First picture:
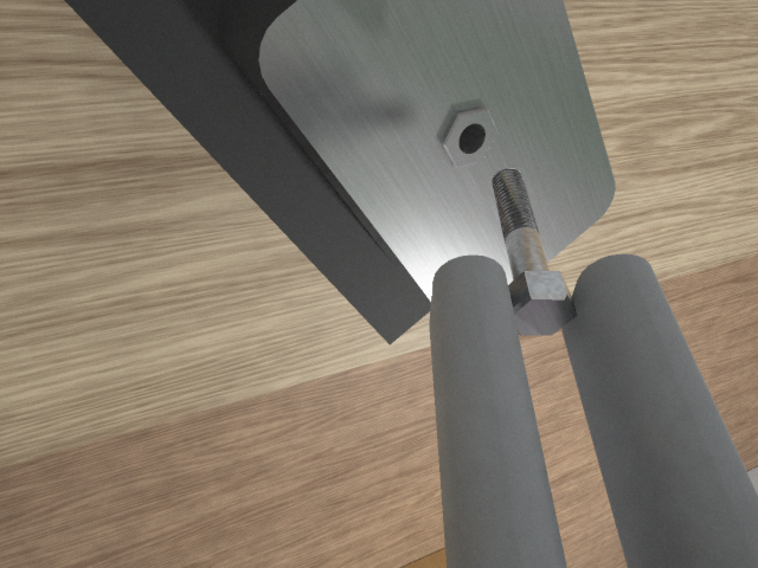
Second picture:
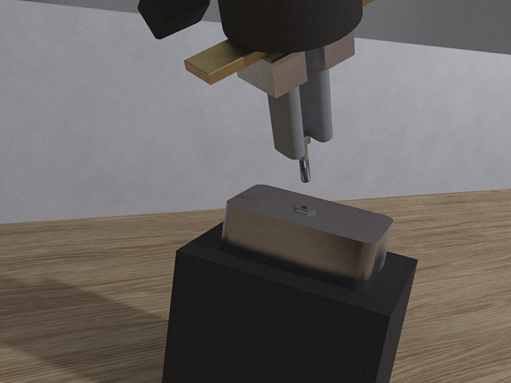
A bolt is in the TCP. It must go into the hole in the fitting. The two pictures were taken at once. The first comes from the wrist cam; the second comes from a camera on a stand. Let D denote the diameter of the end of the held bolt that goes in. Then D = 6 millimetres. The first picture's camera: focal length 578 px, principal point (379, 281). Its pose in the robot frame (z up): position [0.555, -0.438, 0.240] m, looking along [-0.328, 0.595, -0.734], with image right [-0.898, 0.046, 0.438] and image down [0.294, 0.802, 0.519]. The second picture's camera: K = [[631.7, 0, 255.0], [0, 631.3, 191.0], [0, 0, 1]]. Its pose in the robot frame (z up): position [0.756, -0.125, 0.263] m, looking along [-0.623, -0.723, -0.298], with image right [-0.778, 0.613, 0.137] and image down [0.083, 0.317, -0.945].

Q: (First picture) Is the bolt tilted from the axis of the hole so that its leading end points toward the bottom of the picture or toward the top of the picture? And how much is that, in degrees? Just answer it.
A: up, 23°
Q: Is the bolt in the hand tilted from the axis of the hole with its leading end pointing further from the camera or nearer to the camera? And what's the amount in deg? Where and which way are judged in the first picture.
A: further, 16°
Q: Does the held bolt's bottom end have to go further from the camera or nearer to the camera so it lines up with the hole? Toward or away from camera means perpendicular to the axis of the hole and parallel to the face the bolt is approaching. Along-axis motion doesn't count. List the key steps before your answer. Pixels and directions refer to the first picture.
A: The first picture: leading end at (507, 179), hole at (472, 138)
The second picture: leading end at (305, 180), hole at (305, 207)
Let g be the gap along the axis, d the offset away from the first picture's camera, and s the offset downward in the first picture
s ≈ 3.1 mm
In the first picture it looks 9.7 mm out along the axis: 0.65 g + 0.76 d - 0.01 s = 9.7
In the second picture it looks 16.5 mm out along the axis: 0.95 g + 0.04 d - 0.31 s = 16.5
Solving: g = 18.5 mm, d = -3.0 mm
Answer: further
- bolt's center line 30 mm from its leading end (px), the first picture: (536, 294)
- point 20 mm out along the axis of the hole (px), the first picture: (530, 174)
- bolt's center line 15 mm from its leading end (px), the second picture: (303, 161)
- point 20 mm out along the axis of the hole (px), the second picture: (310, 177)
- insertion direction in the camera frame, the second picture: [-0.14, 0.94, 0.30]
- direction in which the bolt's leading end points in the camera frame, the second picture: [0.13, 0.75, 0.65]
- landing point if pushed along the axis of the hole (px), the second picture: (301, 208)
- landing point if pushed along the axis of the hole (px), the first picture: (455, 145)
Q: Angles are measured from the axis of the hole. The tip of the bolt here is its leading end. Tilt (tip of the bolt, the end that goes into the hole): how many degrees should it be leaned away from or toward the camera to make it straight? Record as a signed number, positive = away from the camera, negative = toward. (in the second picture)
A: -26°
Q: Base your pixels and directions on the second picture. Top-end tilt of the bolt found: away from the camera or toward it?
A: The top end is tilted 26° toward the camera.
